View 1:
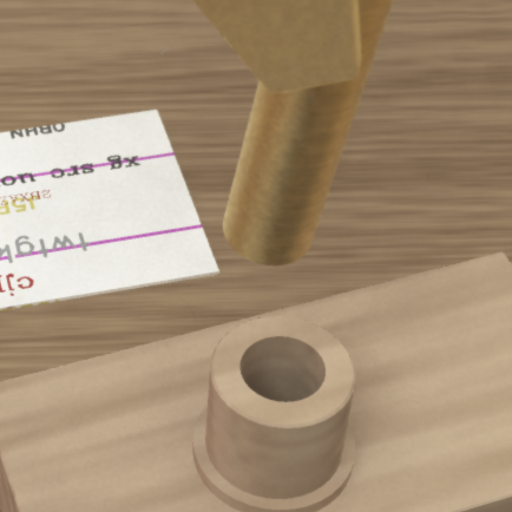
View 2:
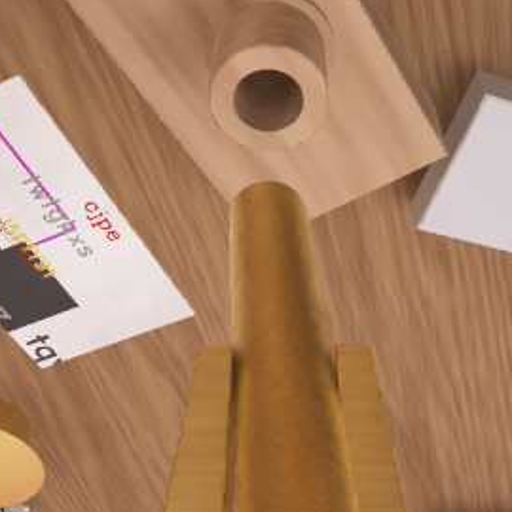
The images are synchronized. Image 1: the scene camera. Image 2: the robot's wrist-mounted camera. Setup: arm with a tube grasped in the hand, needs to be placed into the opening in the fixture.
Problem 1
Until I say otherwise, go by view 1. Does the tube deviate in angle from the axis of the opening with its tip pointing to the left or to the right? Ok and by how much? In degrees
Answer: 7.3° left

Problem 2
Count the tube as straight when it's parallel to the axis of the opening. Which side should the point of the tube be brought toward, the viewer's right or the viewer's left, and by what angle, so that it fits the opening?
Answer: The viewer's right, 7.3°

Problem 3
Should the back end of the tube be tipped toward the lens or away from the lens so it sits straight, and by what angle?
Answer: Away from the lens, 4.3°

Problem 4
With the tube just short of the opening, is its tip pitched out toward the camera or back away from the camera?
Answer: Back away from the camera

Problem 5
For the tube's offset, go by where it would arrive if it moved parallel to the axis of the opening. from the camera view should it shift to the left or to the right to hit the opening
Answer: to the right
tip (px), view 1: (267, 230)
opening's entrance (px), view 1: (282, 368)
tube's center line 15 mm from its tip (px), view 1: (289, 157)
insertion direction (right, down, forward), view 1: [0.01, 0.71, 0.71]
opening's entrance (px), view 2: (268, 101)
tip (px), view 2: (267, 215)
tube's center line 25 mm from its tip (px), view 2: (276, 304)
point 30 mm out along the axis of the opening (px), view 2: (265, 197)
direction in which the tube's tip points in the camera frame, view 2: [-0.07, -0.54, 0.84]
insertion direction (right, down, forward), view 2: [0.00, -0.65, 0.76]
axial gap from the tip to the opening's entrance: 2.91 cm
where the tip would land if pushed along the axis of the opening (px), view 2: (269, 121)
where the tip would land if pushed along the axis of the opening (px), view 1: (254, 364)
